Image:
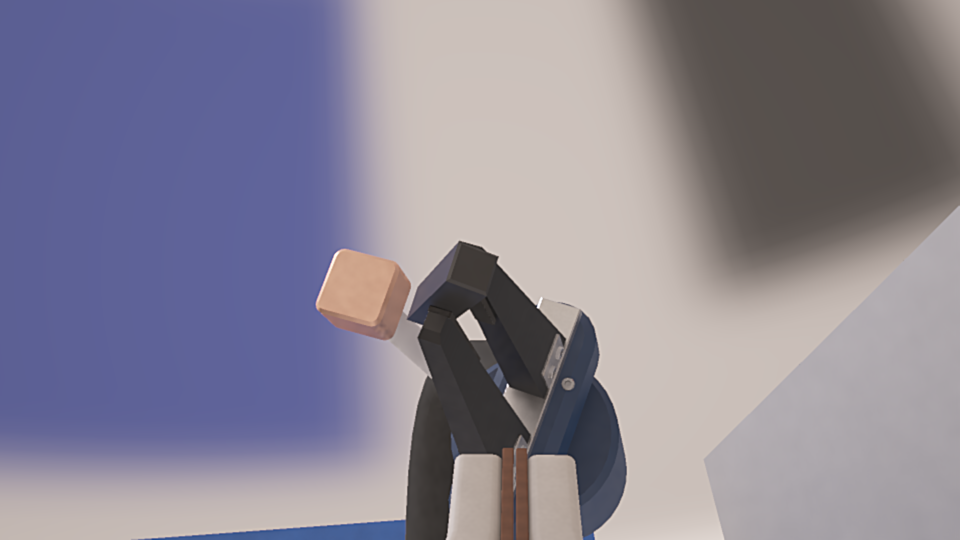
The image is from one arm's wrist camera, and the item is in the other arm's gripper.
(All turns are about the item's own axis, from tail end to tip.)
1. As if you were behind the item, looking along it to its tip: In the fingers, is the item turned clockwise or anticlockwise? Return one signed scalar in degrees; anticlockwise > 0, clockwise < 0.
-4.9
